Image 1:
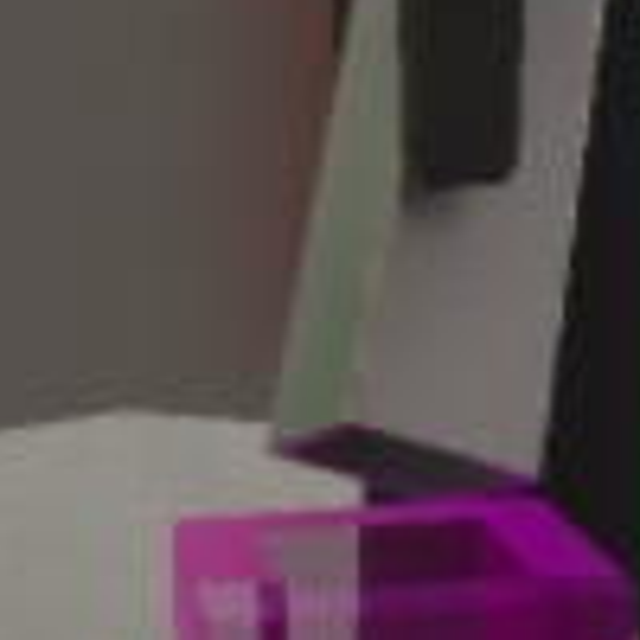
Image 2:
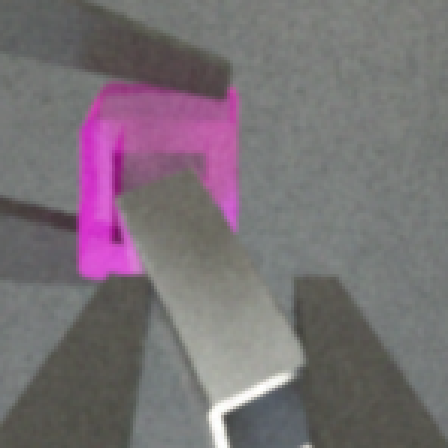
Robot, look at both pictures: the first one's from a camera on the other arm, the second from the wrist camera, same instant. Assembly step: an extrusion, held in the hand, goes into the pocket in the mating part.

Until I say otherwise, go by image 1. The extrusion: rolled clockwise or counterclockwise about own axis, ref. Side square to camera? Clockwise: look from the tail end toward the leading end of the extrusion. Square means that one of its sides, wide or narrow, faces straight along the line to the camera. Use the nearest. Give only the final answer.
counterclockwise
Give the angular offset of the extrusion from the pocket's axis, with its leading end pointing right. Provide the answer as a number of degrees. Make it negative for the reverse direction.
-11
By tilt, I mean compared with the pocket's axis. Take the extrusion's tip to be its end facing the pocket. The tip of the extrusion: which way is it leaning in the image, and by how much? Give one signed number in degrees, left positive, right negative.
11°
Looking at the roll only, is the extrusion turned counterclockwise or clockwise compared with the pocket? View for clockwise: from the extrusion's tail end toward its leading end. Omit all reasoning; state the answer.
counterclockwise
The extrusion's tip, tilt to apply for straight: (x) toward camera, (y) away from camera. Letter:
y
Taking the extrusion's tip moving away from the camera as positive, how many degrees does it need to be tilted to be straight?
25°
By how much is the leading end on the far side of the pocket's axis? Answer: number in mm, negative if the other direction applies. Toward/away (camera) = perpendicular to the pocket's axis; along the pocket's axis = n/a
1.5
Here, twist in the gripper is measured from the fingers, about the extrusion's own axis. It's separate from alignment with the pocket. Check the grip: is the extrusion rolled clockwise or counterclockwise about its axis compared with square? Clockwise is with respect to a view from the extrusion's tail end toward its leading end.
counterclockwise
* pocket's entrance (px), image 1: (390, 552)
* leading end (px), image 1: (399, 465)
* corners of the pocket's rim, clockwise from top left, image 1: (256, 532), (480, 517), (536, 575), (287, 593)
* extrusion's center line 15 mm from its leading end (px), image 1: (433, 258)
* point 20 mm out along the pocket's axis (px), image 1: (384, 256)
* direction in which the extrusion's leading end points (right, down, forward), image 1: [-0.17, 0.85, -0.50]
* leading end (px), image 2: (163, 216)
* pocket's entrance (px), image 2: (158, 199)
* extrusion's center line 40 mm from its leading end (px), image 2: (254, 394)
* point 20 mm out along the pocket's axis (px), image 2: (149, 245)
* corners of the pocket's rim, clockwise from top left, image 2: (112, 152), (205, 153), (204, 246), (110, 245)
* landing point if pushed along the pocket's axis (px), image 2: (165, 205)
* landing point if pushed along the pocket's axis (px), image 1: (400, 547)
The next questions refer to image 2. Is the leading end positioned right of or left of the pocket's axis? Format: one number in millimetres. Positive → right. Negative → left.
1.5
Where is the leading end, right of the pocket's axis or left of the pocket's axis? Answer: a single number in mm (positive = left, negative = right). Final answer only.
-1.5
